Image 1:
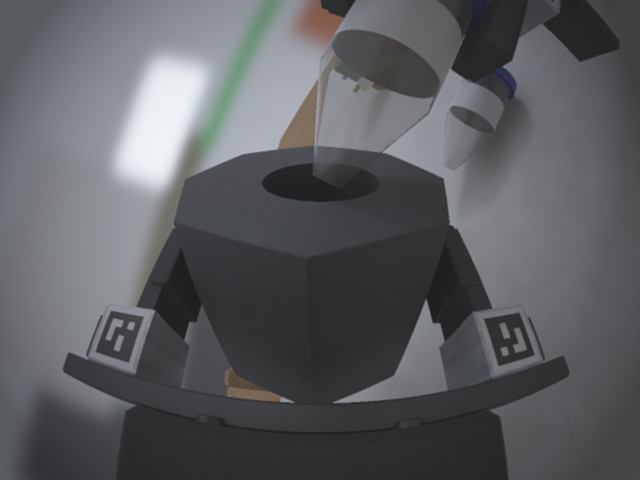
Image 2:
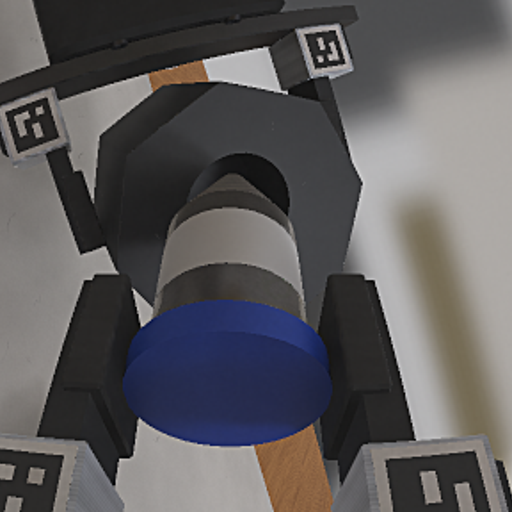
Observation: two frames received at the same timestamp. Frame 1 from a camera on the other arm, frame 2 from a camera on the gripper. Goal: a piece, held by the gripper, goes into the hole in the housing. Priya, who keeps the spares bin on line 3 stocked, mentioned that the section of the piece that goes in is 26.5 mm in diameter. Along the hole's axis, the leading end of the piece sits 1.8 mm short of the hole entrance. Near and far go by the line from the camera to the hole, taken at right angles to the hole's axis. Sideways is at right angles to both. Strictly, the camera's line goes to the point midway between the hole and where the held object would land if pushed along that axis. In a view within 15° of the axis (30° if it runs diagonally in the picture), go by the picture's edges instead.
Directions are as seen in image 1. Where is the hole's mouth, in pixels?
(320, 178)
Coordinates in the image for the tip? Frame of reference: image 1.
(326, 181)
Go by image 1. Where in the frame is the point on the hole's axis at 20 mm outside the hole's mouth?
(321, 96)
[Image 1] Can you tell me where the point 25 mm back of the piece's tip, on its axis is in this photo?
(376, 83)
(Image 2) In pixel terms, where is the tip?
(232, 185)
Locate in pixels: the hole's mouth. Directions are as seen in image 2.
(240, 208)
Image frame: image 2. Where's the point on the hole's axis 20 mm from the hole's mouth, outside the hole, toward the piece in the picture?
(276, 230)
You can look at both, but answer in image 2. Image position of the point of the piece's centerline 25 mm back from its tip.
(230, 248)
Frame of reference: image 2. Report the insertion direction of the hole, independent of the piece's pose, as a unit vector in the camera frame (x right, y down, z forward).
[-0.38, -0.41, 0.83]
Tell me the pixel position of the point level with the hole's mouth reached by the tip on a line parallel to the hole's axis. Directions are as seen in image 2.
(229, 183)
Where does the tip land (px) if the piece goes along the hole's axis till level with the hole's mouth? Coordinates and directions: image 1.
(326, 188)
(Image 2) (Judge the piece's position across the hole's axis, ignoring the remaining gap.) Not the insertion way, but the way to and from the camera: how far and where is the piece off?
6.0 mm too close to the camera
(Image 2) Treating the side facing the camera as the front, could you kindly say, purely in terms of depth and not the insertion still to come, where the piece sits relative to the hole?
In front of it
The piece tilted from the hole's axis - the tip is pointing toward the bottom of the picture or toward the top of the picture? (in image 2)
Up
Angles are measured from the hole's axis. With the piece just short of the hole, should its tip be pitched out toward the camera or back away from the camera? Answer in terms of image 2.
Out toward the camera
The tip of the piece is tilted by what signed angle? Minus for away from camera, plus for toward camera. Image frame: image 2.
-9°
